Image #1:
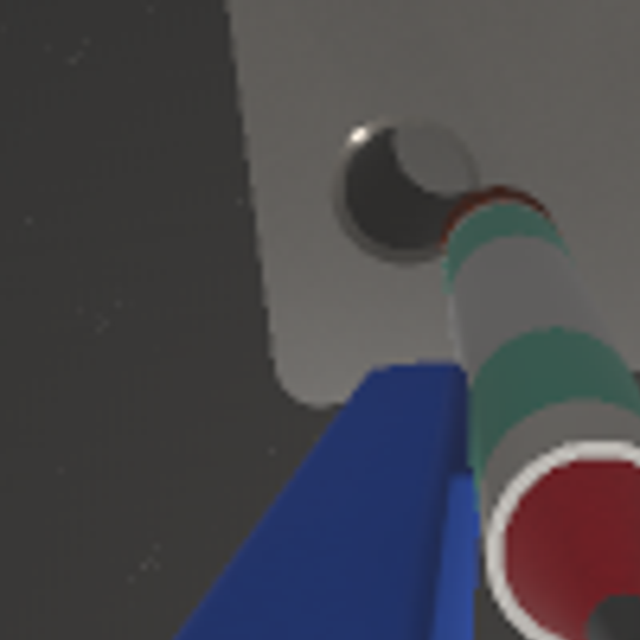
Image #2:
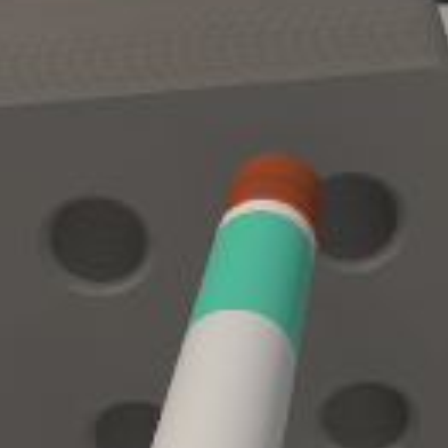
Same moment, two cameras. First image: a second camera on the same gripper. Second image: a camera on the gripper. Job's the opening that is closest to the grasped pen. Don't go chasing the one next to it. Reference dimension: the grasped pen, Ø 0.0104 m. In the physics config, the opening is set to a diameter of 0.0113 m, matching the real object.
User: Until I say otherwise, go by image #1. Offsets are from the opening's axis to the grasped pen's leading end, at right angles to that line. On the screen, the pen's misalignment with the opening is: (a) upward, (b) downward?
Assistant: (b) downward
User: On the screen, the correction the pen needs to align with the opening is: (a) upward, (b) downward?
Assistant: (a) upward
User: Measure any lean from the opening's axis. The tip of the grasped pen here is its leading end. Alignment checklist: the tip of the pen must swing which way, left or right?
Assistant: right
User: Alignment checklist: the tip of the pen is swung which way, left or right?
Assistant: left
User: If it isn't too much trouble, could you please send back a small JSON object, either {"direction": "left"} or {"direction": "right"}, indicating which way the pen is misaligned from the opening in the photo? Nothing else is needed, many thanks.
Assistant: {"direction": "right"}
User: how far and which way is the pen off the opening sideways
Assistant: 8.3 mm right
